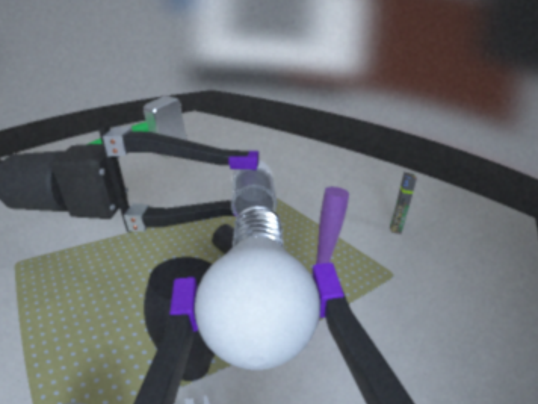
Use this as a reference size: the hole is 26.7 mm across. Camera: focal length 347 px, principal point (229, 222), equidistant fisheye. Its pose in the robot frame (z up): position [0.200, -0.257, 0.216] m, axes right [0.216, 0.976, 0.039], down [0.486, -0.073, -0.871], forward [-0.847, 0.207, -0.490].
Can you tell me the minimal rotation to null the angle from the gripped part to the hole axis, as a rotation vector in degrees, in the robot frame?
[0, -2, 2]
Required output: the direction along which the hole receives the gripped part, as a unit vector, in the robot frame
[-0.96, 0.24, 0.12]
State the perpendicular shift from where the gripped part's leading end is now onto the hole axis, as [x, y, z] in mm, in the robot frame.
[-1.9, 0.7, -16.9]
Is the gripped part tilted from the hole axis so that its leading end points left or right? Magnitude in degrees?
2° right
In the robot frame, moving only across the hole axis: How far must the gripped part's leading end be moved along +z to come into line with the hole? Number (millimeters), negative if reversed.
-16.9
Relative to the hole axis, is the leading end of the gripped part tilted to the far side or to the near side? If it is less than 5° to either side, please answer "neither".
neither
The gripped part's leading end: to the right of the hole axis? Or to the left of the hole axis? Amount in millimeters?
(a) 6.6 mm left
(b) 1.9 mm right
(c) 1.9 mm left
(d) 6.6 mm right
b
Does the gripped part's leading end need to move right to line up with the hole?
No
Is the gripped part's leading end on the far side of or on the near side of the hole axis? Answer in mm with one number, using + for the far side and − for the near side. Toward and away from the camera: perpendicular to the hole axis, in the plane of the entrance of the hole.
-16.9
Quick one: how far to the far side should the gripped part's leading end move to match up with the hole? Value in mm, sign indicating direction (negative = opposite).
16.9
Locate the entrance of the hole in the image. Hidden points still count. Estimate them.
(254, 205)
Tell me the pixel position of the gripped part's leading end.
(258, 224)
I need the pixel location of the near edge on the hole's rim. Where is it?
(253, 188)
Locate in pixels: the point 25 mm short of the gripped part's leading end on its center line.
(258, 255)
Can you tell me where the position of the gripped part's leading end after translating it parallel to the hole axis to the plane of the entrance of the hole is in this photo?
(255, 183)
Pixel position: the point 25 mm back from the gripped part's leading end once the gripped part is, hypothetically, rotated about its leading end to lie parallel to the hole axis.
(260, 254)
